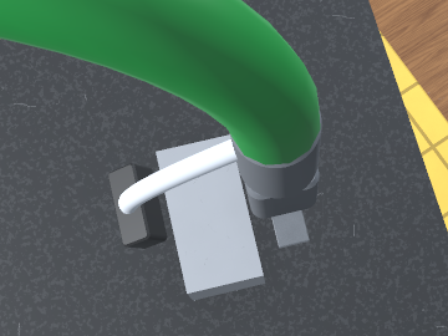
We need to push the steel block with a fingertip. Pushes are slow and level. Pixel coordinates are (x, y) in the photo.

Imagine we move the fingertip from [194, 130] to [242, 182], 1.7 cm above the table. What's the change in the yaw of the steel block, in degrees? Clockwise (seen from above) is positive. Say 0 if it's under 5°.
22
